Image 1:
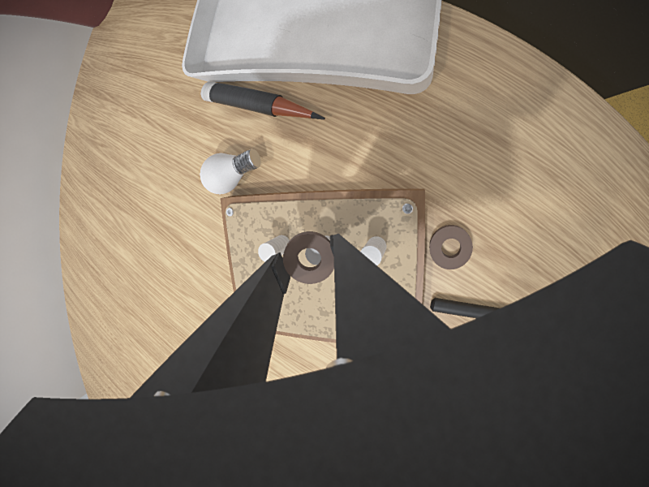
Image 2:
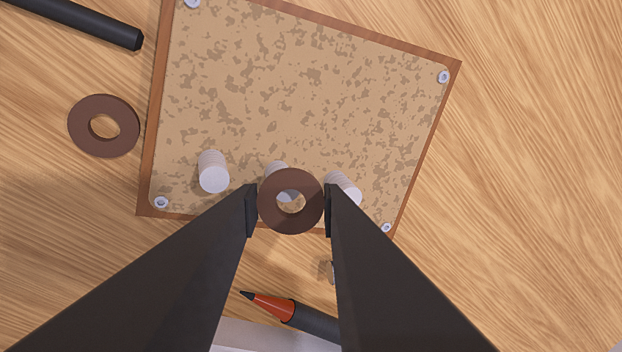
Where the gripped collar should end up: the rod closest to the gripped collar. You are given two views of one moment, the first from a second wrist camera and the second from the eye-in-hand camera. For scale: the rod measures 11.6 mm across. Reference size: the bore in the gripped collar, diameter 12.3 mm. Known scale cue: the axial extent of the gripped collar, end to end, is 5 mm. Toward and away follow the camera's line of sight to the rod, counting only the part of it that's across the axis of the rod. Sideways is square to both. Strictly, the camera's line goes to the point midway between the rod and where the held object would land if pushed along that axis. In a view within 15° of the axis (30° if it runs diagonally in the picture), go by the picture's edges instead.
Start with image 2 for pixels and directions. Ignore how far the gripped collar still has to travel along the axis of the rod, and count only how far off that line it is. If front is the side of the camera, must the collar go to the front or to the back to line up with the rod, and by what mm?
To the front, 1 mm.

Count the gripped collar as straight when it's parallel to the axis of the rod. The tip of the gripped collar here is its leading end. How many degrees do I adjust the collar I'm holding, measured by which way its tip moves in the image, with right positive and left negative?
-11.9°

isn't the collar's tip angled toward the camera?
no

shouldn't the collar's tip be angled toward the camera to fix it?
yes

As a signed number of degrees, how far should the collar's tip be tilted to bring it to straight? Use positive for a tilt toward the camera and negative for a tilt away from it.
+14.2°
